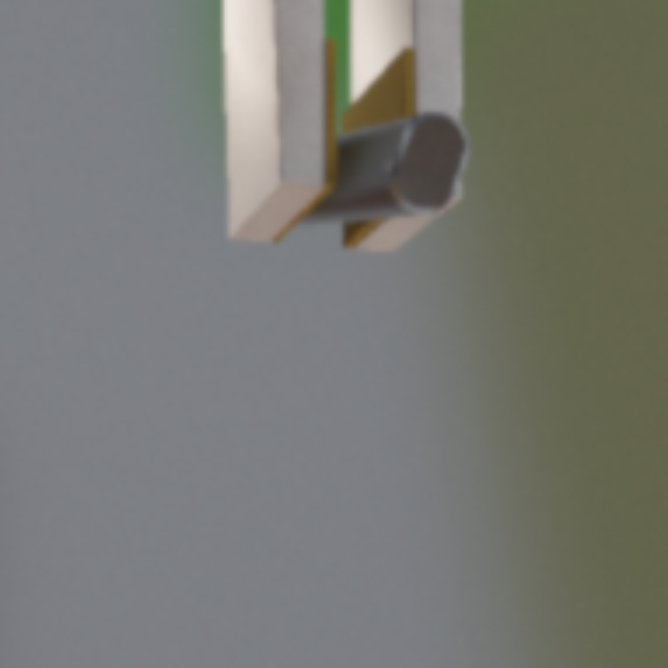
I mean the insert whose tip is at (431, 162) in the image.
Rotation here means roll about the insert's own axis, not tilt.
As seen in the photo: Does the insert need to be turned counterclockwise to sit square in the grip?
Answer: yes
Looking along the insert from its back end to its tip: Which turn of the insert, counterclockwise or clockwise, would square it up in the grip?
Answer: clockwise
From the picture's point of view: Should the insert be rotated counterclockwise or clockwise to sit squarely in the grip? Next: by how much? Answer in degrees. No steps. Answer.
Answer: 15 degrees counterclockwise
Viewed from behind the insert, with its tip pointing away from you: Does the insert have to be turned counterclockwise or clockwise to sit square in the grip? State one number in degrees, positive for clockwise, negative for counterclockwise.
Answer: +15
